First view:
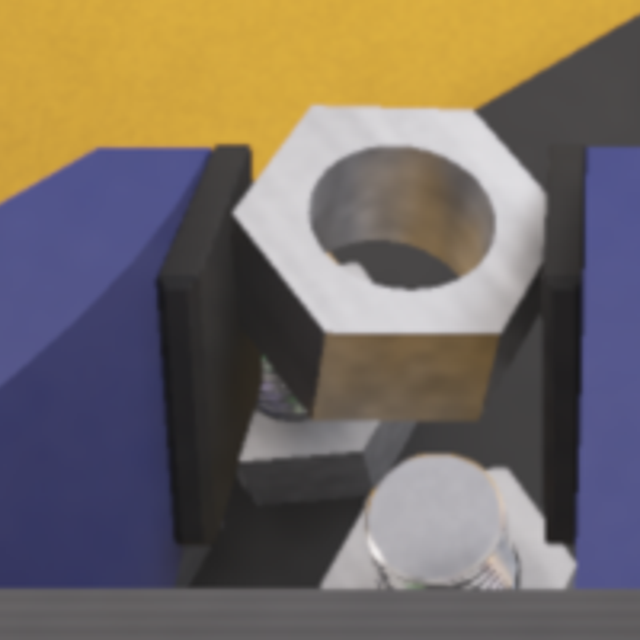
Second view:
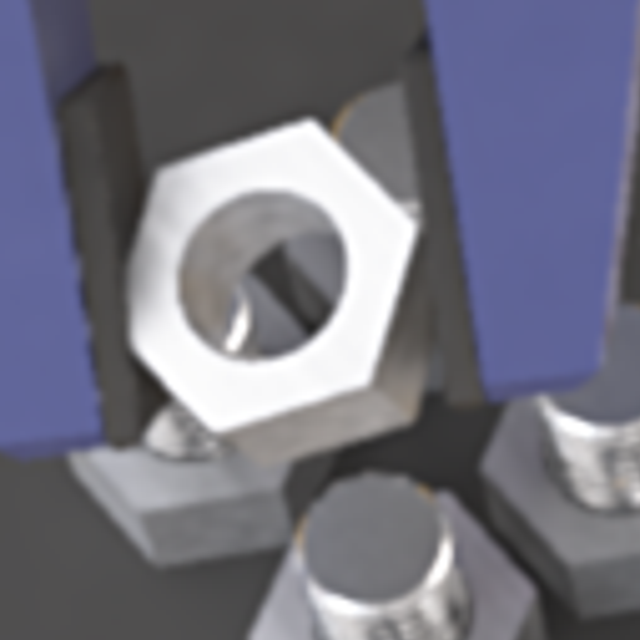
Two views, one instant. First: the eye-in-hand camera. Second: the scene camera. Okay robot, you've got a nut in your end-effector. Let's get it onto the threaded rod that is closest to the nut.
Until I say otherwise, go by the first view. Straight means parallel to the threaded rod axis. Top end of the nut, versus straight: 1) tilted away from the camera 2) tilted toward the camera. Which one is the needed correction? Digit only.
2
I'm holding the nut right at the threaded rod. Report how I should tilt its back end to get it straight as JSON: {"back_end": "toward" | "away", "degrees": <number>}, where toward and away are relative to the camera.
{"back_end": "toward", "degrees": 7}
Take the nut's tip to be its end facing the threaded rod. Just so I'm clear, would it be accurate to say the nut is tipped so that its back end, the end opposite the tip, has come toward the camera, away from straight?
No
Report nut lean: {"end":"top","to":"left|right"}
{"end":"top","to":"right"}
